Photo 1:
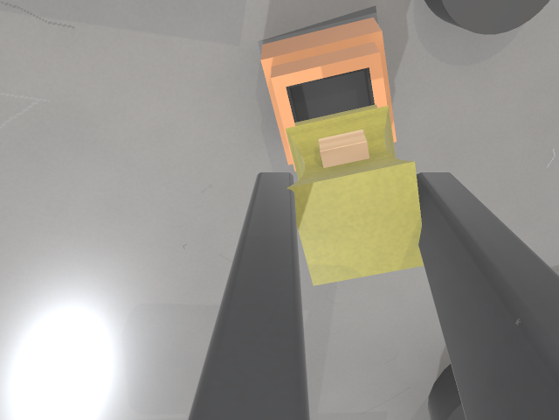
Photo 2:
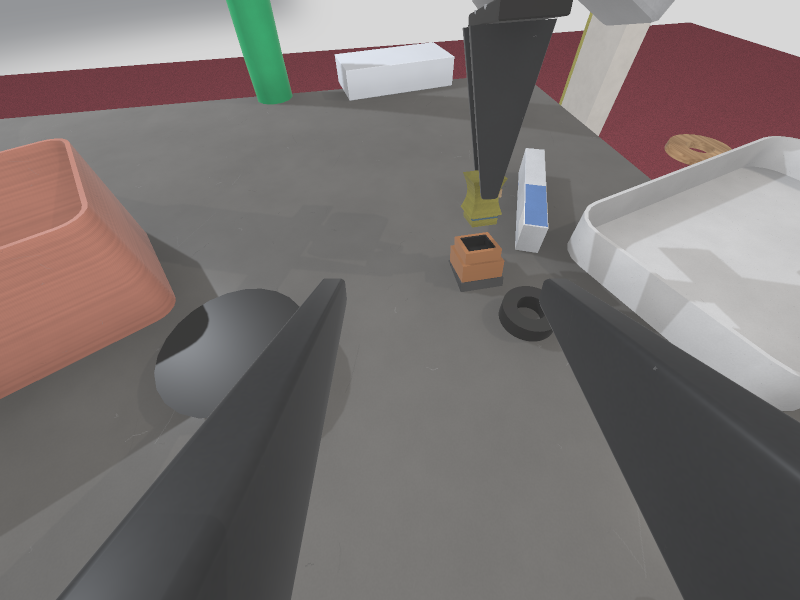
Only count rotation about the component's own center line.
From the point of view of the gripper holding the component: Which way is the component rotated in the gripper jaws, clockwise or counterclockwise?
Counterclockwise
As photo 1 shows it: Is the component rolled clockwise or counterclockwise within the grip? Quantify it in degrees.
Counterclockwise, 13.6°
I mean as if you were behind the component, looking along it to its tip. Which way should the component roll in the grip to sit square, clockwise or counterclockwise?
Clockwise
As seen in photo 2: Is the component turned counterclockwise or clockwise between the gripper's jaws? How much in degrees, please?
Counterclockwise, 13.6°
